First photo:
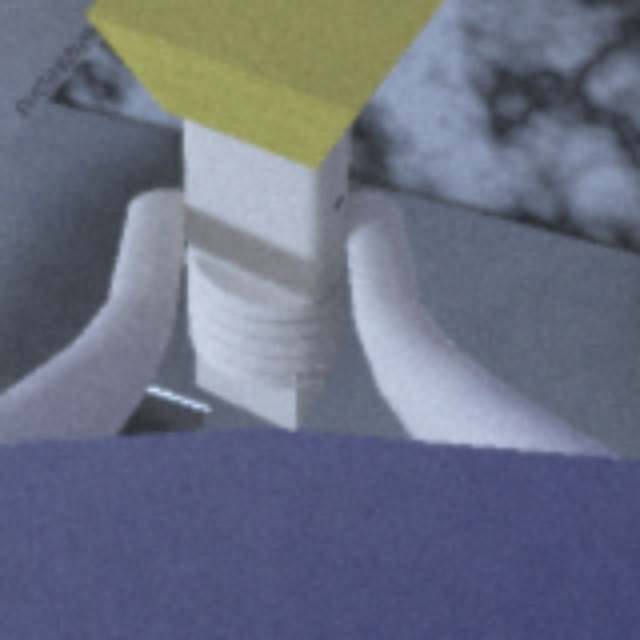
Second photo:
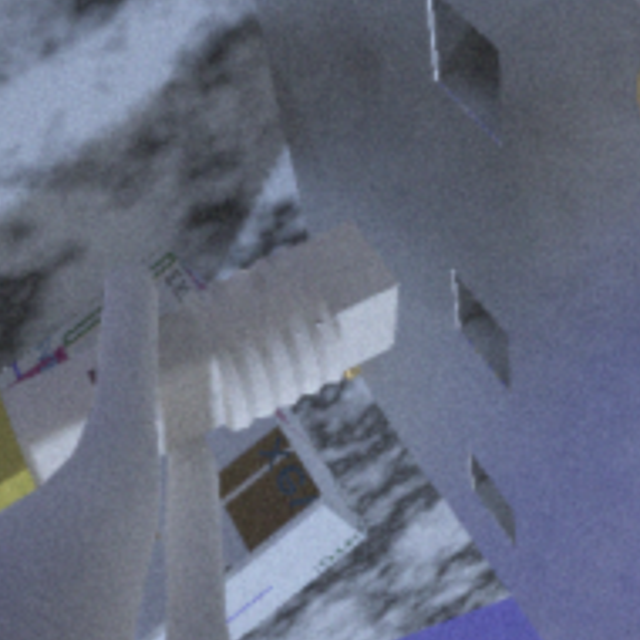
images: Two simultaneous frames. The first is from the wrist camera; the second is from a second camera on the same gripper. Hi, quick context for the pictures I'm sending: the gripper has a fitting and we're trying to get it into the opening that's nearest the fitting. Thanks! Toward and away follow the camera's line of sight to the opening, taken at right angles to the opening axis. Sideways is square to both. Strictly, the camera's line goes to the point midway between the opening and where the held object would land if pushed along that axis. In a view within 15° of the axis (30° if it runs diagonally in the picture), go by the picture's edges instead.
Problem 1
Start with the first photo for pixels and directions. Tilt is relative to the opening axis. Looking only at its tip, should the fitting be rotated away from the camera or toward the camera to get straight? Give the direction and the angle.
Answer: Toward the camera, 2°
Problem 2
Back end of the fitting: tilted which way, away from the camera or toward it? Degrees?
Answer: Toward the camera, 2°
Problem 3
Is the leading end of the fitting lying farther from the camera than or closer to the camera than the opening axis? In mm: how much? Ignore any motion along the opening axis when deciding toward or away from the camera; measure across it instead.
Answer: closer, 5.4 mm
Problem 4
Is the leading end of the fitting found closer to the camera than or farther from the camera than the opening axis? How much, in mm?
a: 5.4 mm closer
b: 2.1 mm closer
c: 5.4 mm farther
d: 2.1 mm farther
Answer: a
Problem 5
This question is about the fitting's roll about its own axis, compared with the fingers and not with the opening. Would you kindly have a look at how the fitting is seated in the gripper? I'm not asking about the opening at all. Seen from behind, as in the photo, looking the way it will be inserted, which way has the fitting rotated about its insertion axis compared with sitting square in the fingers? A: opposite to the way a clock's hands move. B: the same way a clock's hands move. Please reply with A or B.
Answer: B
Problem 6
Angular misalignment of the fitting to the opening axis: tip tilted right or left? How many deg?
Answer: left, 6°
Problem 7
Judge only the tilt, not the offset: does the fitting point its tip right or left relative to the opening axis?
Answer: left
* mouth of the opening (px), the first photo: (143, 423)
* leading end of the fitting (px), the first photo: (264, 382)
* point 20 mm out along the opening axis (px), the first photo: (108, 281)
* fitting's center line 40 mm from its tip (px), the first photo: (266, 36)
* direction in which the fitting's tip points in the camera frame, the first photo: [0.01, 0.80, 0.60]
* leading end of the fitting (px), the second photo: (374, 282)
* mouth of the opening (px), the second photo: (481, 331)
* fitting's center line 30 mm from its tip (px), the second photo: (59, 436)
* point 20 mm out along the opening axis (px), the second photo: (302, 443)
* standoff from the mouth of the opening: 8.6 mm
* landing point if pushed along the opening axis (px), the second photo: (454, 234)
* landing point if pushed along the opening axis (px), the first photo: (274, 441)
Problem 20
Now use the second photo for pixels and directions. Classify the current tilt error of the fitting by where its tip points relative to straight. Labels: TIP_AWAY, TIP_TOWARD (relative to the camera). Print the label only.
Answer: TIP_AWAY
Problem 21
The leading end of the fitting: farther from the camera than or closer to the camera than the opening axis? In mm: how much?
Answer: closer, 10.1 mm
